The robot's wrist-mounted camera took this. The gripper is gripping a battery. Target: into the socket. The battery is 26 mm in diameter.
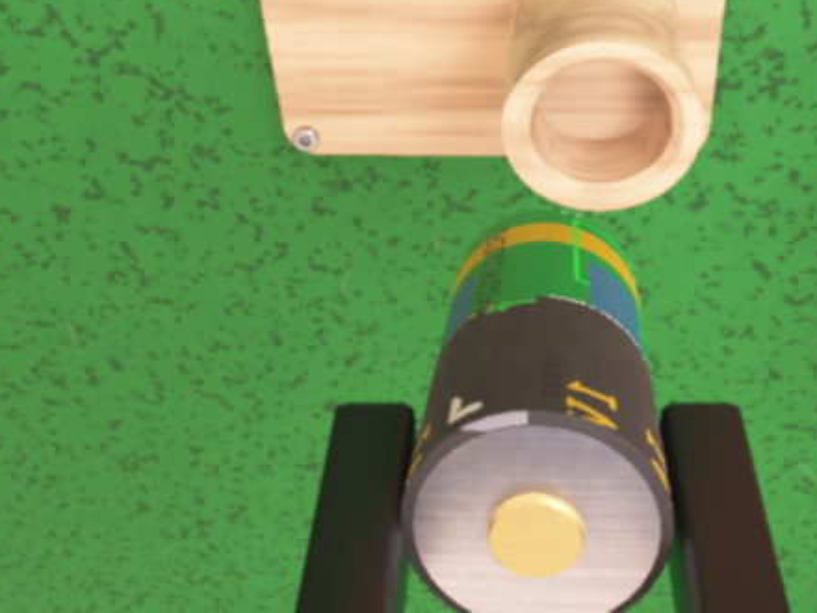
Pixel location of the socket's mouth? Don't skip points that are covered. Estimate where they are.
[601, 131]

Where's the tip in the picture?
[545, 292]

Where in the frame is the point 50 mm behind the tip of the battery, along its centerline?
[536, 531]

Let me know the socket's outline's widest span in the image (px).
145 px

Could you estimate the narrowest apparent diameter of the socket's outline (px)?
121 px

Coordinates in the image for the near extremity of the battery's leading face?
[542, 208]

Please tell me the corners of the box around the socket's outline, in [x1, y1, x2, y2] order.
[529, 68, 674, 189]

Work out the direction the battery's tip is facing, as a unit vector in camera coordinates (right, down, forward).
[0.05, -0.33, 0.94]

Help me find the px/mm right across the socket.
5.4

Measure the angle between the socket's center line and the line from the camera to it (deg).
33°

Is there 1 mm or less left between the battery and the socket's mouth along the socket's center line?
No

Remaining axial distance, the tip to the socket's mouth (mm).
47 mm

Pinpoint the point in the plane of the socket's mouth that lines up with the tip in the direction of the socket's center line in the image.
[548, 117]

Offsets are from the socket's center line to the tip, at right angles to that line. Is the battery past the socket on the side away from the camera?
No

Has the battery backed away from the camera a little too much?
No

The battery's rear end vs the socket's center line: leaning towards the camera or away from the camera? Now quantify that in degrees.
Towards, 16°

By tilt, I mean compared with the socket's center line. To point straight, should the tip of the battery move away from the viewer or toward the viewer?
toward

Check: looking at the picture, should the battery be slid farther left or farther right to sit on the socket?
Farther right

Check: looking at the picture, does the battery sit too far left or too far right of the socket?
Too far left
